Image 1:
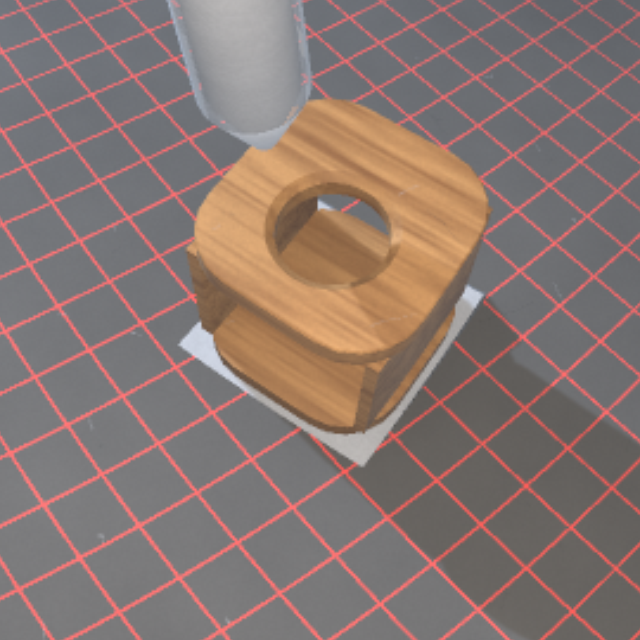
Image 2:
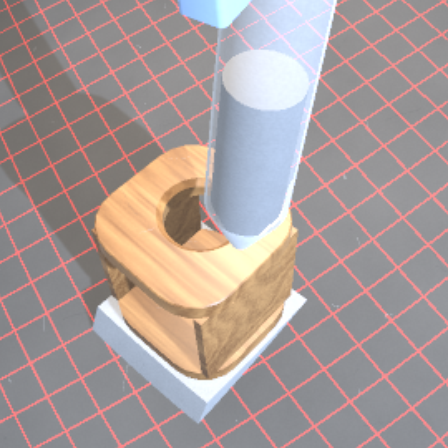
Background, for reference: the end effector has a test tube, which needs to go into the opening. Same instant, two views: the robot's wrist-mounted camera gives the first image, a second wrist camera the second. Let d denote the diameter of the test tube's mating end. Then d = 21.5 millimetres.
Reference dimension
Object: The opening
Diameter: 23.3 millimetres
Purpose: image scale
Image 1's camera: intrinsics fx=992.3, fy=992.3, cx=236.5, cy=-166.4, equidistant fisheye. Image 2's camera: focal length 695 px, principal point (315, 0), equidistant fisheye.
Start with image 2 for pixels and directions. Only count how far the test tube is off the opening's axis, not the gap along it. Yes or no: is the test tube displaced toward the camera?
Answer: Yes
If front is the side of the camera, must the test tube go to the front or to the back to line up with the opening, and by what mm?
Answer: To the back, 17 mm.
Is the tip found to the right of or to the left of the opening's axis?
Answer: right
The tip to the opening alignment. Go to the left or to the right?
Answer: left
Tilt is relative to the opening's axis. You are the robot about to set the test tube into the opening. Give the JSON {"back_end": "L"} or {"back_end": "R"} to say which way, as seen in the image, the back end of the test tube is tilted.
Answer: {"back_end": "R"}
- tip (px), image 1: (264, 139)
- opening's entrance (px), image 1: (333, 228)
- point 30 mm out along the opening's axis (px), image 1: (338, 148)
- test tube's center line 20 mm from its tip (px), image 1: (252, 82)
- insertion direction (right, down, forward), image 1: [0.05, 0.77, 0.64]
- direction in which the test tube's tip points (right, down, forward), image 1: [0.13, 0.75, 0.65]
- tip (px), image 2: (240, 241)
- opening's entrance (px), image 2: (200, 213)
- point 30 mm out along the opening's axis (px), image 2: (195, 150)
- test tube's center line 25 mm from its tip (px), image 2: (248, 187)
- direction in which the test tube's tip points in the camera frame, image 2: [-0.16, 0.79, 0.59]
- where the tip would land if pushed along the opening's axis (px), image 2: (240, 260)
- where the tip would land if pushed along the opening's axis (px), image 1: (265, 165)
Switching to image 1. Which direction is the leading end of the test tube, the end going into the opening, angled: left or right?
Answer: right
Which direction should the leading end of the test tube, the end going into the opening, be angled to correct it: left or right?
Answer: left
